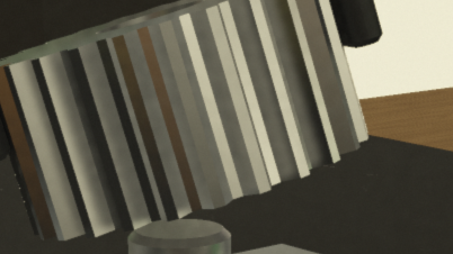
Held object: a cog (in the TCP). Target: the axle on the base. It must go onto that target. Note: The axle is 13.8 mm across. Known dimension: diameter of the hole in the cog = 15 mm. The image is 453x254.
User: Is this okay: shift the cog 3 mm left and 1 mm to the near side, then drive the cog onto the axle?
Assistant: No. Swing the cog's rear end 15° right and 2° to the near side, pivoting on its lower end. Then make that move, and slide it straight on.

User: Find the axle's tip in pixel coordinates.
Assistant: (179, 228)

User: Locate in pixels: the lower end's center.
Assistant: (199, 181)

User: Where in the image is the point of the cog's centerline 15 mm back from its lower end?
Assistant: (167, 74)

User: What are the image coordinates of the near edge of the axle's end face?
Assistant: (179, 238)

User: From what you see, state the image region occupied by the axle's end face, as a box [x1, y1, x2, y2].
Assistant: [135, 219, 222, 238]

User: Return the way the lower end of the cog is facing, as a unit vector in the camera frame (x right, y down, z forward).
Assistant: [0.29, 0.94, 0.17]

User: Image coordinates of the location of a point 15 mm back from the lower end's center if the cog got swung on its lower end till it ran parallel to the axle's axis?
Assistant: (197, 70)

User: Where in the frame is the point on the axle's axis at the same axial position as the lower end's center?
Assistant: (177, 183)

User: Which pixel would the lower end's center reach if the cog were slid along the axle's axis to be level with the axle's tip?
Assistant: (200, 227)
